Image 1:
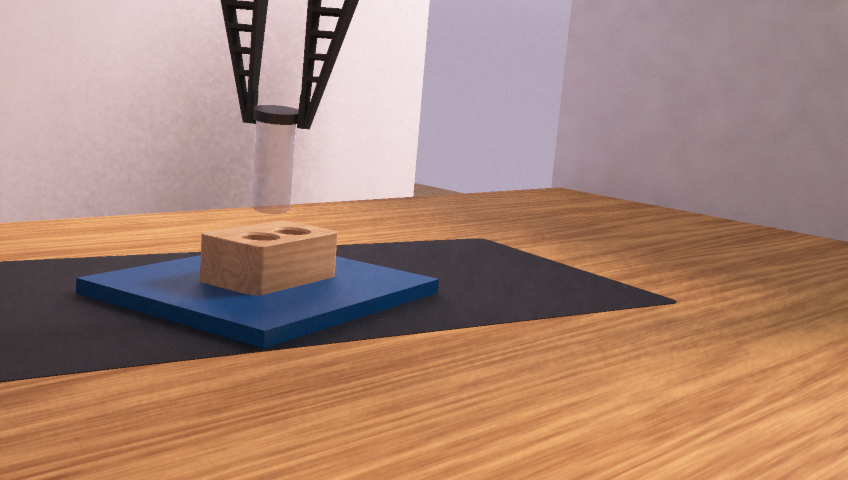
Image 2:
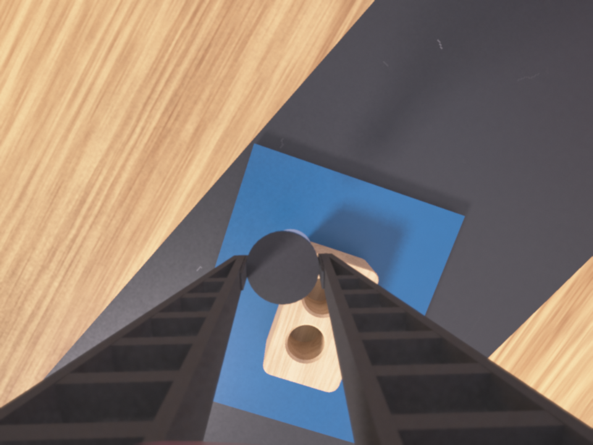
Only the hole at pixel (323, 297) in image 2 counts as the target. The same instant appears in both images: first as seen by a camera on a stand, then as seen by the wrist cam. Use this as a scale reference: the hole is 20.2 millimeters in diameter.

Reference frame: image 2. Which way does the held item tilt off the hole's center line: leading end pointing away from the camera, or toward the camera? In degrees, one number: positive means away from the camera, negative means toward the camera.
7

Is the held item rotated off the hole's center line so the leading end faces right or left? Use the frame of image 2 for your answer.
Right

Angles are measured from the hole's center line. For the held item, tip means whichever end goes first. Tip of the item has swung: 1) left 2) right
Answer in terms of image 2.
2

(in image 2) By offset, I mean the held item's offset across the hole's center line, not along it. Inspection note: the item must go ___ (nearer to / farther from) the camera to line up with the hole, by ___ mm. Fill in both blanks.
Farther from, 32.5 mm

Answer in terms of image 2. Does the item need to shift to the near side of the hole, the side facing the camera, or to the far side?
far
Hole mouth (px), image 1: (259, 236)
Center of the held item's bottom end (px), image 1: (270, 208)
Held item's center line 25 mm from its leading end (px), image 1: (273, 161)
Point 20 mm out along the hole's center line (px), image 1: (261, 200)
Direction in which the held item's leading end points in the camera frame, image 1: [-0.11, 0.95, 0.30]
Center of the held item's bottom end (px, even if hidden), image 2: (290, 250)
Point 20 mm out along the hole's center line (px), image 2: (326, 311)
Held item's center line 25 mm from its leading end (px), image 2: (287, 257)
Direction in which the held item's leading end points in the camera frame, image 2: [0.04, -0.03, 1.00]
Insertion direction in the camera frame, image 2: [-0.02, -0.14, 0.99]
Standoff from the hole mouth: 21.2 mm
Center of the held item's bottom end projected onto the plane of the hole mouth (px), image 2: (290, 241)
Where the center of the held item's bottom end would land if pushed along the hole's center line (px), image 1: (268, 249)

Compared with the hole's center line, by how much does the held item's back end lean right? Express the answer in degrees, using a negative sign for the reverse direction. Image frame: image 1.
1
